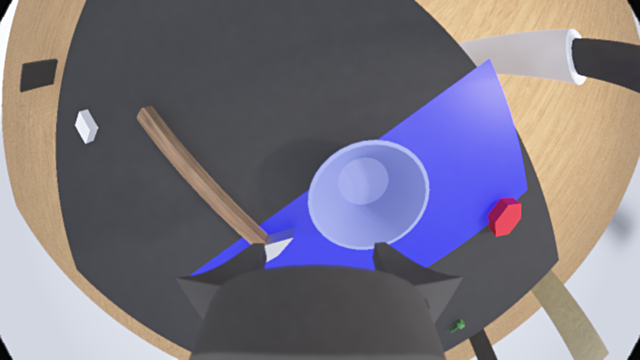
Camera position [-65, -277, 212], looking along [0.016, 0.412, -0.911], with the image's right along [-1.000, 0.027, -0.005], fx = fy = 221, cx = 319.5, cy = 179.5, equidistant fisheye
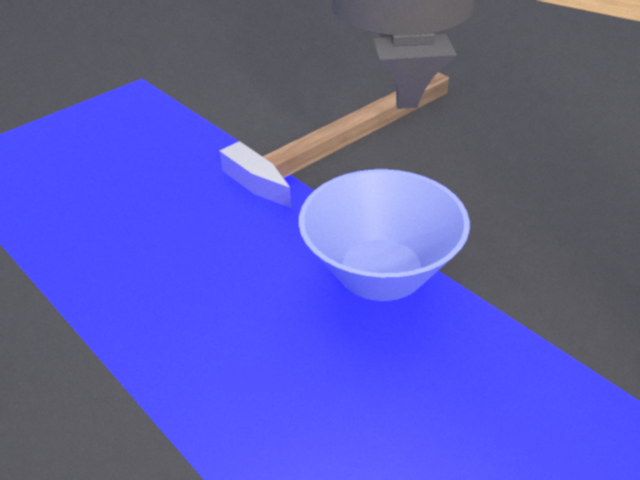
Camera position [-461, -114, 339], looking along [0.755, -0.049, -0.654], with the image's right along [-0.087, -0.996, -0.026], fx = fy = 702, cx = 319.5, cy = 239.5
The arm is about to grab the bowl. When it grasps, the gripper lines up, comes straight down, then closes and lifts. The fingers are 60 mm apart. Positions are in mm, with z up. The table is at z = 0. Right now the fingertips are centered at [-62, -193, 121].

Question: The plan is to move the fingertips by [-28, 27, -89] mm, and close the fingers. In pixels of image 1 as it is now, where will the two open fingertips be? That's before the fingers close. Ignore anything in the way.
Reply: [318, 207] and [380, 206]

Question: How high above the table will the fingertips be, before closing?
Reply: 32 mm

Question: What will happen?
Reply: A finger hits the bowl on the way in.
